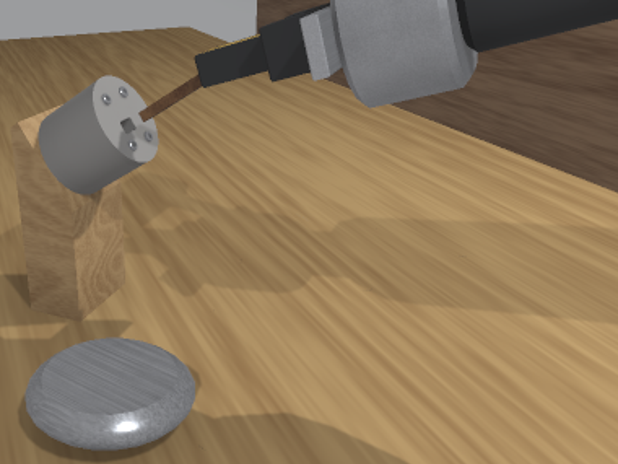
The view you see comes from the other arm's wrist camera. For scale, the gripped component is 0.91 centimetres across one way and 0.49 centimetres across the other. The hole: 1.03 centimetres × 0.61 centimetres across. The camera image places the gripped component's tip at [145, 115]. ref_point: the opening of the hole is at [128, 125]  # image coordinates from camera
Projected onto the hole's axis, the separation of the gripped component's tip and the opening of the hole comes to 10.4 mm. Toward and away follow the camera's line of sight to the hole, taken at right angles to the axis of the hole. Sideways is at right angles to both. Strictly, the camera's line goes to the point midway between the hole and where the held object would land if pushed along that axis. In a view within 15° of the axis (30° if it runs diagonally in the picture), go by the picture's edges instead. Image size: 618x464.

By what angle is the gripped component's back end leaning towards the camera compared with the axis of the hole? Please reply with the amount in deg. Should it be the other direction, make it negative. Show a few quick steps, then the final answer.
If it were straight, the gripped component would be seen about 59° from end-on
It's seen about 59° from end-on
Its back end leans 59 - 59 = 0°
So: 0
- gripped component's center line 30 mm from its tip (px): [196, 83]
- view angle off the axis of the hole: 58°
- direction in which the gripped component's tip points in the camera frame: [-0.73, 0.31, 0.61]
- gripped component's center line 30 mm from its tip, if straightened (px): [196, 83]
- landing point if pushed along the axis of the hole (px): [128, 126]
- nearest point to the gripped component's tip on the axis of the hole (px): [144, 115]
